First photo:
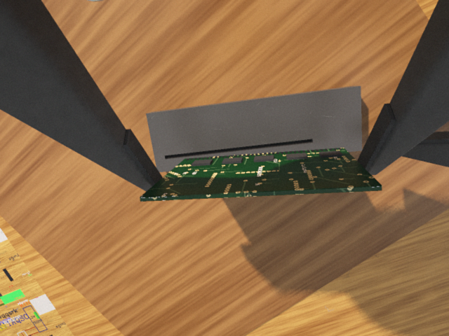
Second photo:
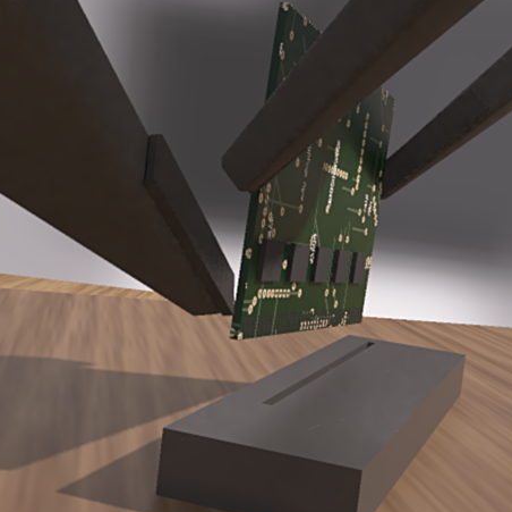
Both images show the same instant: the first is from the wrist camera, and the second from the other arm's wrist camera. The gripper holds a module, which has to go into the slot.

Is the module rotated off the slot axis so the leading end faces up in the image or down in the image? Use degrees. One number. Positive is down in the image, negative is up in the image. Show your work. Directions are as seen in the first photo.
Leading end at (260, 154)
50 mm back along its center line: (253, 188)
If it were straight, that would be at (266, 188)
The difference has a component of 0.6 px down in the image
At about 2.86 px/mm, that's 0.6 / 2.86 = 0.2 mm
Its tail end leans asin(0.2 / 50) = 0° that way
=> 0
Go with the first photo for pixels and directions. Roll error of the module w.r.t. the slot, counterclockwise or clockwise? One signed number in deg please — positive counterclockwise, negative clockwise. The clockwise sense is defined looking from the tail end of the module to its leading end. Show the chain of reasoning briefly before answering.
Across its leading end, its midline runs from (188, 159) to (339, 149)
Matched to the slot, that would run from (188, 161) to (339, 147)
So it's rolled about 1° clockwise
=> -1
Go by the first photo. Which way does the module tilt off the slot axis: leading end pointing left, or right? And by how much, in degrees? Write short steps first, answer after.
Leading end at (260, 154)
50 mm back along its center line: (253, 188)
If it were straight, that would be at (266, 188)
The difference has a component of 12.3 px left
At about 3.04 px/mm, that's 12.3 / 3.04 = 4.0 mm
Its tail end leans asin(4.0 / 50) = 5° that way, so its leading end points right
=> 5° right
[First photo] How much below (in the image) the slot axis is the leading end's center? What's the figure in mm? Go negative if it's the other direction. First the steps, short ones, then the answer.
Leading end at (260, 154), slot at (236, 149)
Gap along the axis ≈ 9.6 mm
Pushed straight in, it lands at (260, 150)
Its miss has a component of 1.0 px down in the image
Scale that way ≈ 1.9 px/mm
Offset = 1.0 / 1.9 = 0.5 mm
=> 0.5
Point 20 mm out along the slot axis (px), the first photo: (235, 158)
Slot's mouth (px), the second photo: (329, 367)
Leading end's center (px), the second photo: (308, 329)
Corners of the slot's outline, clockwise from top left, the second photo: (263, 401), (366, 342), (374, 343), (274, 403)
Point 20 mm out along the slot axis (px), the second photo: (340, 276)
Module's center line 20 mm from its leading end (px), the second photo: (323, 232)
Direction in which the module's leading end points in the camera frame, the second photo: [-0.15, 0.99, 0.00]
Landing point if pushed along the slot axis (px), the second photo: (303, 375)
